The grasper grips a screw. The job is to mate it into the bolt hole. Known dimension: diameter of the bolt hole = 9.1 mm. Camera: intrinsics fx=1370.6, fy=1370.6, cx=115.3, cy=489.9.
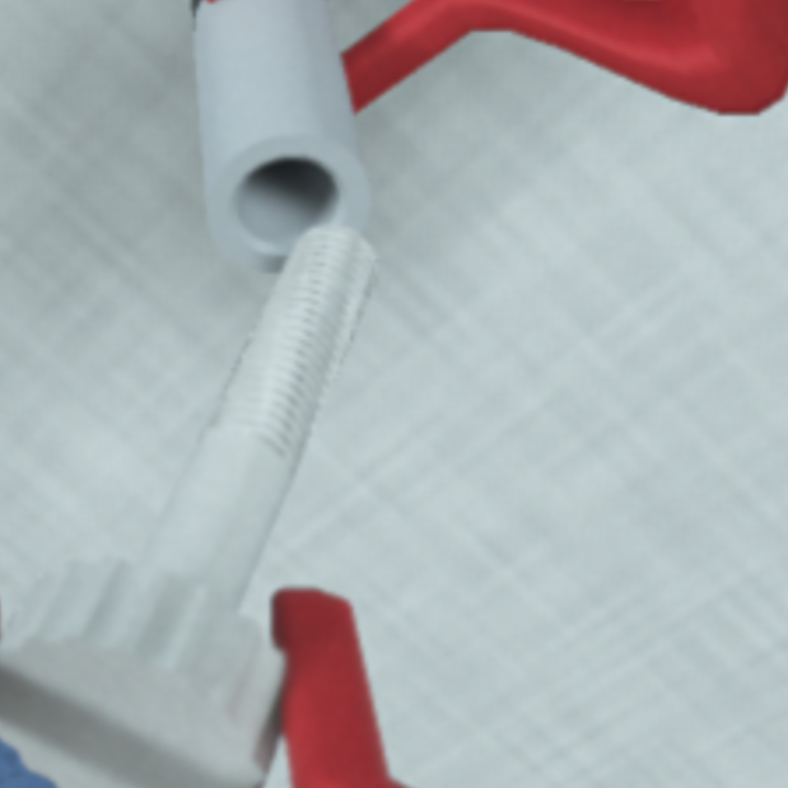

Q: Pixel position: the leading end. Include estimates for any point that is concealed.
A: [336, 261]

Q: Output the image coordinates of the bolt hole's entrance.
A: [288, 206]

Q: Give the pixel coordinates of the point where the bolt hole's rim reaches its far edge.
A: [295, 248]

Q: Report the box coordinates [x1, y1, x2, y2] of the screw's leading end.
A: [294, 224, 379, 297]

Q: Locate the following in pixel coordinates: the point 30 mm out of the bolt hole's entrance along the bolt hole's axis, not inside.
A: [322, 435]

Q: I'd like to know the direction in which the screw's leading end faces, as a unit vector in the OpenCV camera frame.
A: [0.36, -0.67, 0.65]

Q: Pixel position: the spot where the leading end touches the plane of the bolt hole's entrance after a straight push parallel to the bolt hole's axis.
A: [331, 234]

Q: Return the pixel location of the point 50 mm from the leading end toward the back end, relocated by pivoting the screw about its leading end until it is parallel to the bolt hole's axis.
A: [422, 732]

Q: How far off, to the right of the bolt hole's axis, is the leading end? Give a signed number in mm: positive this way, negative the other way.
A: 3.3

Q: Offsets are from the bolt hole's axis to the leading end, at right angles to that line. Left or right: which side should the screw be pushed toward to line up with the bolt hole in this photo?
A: left

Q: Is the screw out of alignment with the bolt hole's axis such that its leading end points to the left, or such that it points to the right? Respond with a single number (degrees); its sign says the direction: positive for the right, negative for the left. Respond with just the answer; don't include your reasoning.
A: 21

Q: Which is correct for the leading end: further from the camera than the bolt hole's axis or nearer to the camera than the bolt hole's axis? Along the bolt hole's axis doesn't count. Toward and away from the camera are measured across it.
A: further

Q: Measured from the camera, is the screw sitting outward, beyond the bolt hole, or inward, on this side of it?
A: Outward
